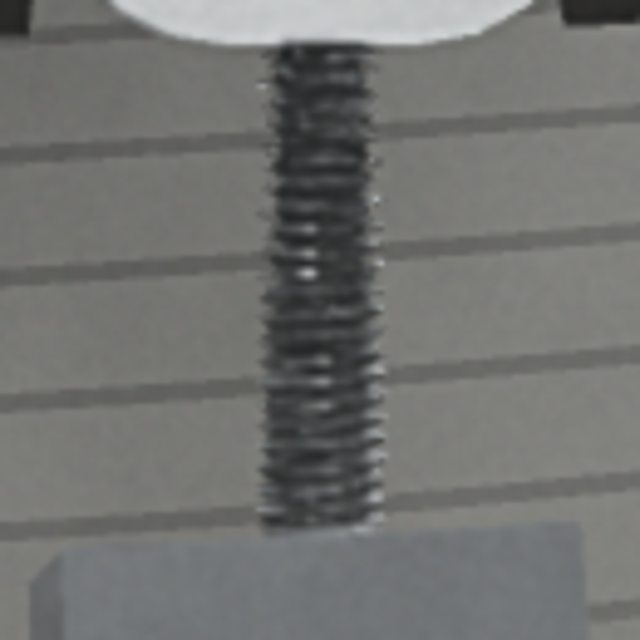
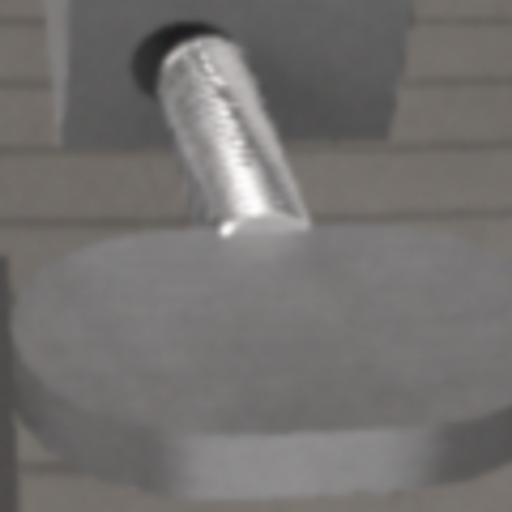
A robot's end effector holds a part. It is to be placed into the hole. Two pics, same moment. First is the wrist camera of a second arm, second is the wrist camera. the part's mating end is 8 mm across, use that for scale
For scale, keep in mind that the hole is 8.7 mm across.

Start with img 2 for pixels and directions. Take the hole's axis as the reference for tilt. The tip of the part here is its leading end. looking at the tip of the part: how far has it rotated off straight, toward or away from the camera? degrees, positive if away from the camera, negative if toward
+15°
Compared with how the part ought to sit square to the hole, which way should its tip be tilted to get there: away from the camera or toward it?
Toward it
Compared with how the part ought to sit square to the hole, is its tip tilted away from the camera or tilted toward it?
Away from the camera
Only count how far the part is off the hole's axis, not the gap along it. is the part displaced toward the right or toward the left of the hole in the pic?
toward the right
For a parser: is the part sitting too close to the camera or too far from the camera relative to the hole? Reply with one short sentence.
It is too far from the camera.
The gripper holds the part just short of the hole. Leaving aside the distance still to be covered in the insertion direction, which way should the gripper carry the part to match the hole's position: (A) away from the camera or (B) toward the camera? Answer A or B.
B
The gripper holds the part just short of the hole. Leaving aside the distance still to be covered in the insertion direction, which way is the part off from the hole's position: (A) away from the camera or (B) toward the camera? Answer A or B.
A
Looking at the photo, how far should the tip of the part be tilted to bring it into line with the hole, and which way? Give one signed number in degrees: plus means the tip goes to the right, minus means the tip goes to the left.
3°
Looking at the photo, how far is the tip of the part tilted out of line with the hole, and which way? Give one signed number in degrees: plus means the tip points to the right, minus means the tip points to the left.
-3°
